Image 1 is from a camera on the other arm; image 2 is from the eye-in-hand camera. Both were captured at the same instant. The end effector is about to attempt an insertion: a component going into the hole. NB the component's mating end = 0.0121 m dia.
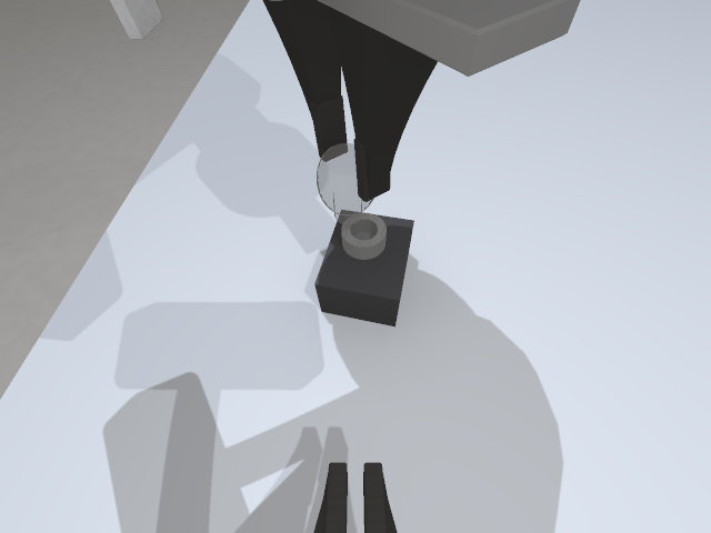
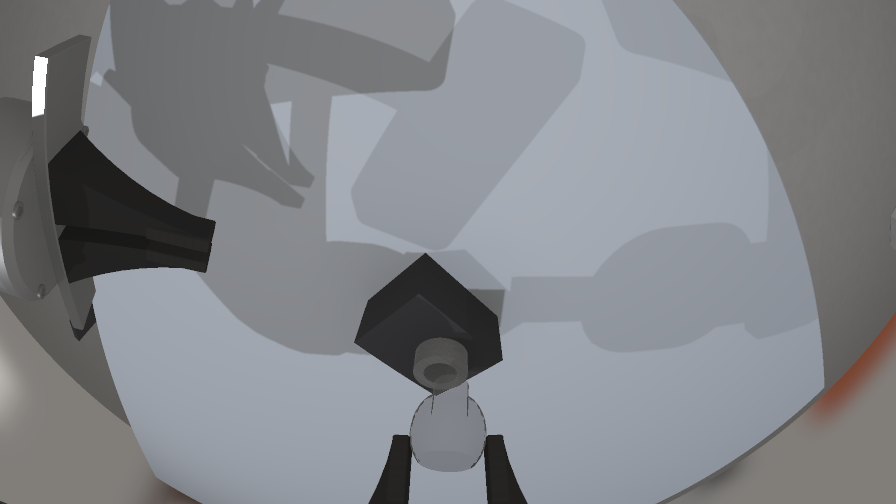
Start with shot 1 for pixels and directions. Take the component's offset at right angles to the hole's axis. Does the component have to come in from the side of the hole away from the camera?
Yes
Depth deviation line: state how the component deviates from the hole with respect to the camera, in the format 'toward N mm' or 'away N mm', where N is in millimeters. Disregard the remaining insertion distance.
away 1 mm
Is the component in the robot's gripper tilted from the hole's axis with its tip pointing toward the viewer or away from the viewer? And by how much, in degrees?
1° away
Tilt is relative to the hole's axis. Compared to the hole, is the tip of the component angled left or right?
Left.
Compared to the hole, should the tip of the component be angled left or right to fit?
Right.
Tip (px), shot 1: [348, 215]
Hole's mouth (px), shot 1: [363, 229]
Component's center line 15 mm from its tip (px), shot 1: [347, 189]
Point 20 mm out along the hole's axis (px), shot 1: [363, 197]
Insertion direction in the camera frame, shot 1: [0.03, 0.57, 0.82]
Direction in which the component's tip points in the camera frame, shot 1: [0.00, 0.56, 0.83]
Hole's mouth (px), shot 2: [440, 373]
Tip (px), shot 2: [451, 384]
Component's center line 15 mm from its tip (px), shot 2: [449, 420]
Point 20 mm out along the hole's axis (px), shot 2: [437, 418]
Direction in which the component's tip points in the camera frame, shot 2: [0.06, -0.53, 0.84]
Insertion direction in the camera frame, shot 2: [0.03, -0.52, 0.86]
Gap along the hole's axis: 9 mm
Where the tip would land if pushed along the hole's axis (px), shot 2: [452, 365]
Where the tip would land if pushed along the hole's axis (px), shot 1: [349, 228]
